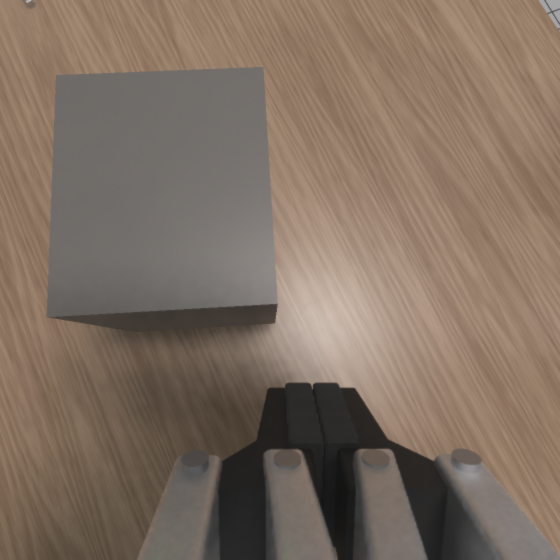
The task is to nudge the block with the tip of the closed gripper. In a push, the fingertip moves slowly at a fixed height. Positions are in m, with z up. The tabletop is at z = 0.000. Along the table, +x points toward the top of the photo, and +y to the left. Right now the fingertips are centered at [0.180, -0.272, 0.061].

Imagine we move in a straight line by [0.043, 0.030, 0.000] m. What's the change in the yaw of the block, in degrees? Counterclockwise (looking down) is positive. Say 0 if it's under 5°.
0

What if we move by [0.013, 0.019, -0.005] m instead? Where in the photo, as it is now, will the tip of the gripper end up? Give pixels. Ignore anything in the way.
[238, 370]

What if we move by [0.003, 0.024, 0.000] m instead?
[214, 413]
